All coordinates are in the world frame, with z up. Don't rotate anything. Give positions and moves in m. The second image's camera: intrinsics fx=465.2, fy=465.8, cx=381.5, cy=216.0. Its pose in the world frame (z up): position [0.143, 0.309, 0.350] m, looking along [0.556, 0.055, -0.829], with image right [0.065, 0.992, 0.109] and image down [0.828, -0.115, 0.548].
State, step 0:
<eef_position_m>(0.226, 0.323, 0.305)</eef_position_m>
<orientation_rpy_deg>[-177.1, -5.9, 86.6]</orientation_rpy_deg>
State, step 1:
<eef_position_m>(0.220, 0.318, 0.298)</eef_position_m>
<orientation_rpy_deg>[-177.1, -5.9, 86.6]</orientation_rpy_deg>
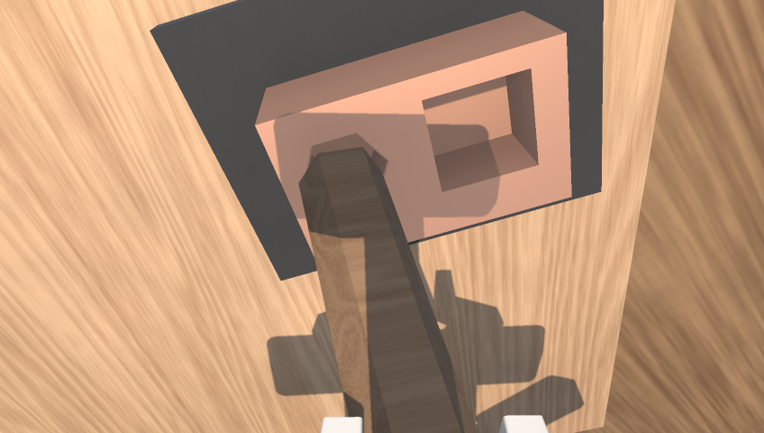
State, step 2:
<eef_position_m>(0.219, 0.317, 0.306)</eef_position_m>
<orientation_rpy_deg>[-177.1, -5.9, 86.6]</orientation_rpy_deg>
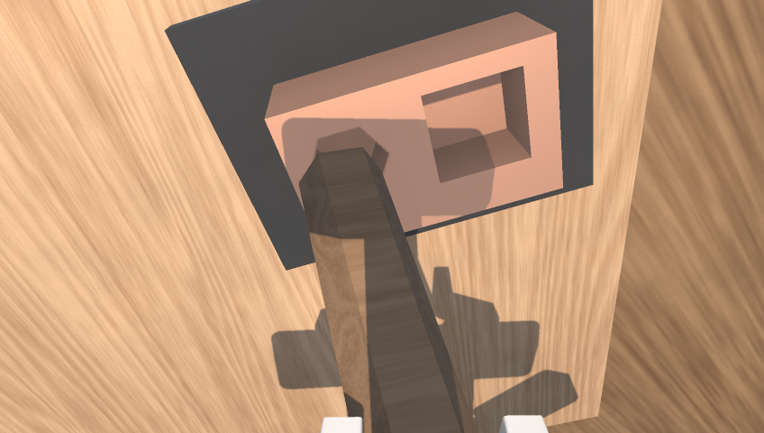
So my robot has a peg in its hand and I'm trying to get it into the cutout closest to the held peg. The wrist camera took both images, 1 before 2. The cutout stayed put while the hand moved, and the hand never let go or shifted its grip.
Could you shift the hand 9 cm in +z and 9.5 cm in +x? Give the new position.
(0.314, 0.317, 0.396)
